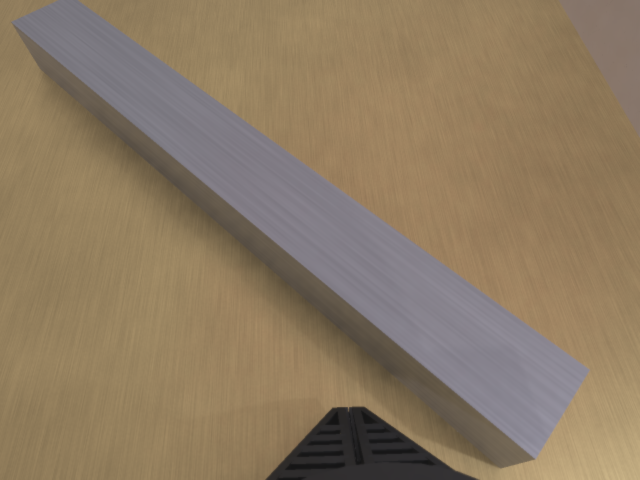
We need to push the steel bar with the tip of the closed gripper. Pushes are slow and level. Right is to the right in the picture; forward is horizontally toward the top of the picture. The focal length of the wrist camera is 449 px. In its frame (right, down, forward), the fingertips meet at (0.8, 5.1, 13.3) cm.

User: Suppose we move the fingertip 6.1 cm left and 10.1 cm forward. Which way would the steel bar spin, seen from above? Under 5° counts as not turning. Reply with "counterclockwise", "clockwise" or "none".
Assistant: none

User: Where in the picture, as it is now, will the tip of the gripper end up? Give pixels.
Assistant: (191, 156)

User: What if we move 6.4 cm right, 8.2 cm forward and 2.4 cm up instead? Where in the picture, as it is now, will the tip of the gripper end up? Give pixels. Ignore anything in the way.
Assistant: (529, 150)
